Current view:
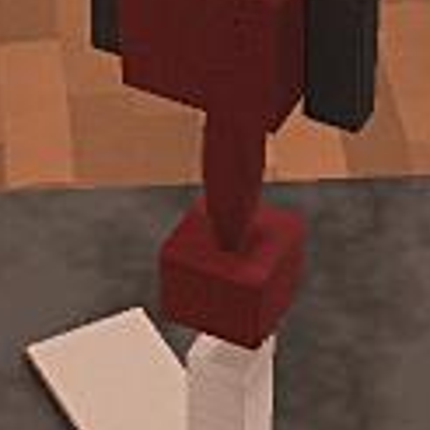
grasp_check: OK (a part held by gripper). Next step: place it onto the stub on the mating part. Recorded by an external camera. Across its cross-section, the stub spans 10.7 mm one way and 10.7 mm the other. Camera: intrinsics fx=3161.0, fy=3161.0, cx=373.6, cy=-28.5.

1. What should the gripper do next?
It's lined up and straight, so push it straight on.
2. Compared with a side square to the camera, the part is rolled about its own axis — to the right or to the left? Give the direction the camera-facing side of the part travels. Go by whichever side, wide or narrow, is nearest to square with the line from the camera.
left
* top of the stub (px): (230, 342)
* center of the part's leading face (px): (231, 300)
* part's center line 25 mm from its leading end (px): (233, 187)
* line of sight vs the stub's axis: 45°
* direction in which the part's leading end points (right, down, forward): [-0.04, 0.79, 0.62]
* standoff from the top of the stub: 1.0 cm
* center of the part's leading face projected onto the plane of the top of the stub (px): (230, 342)
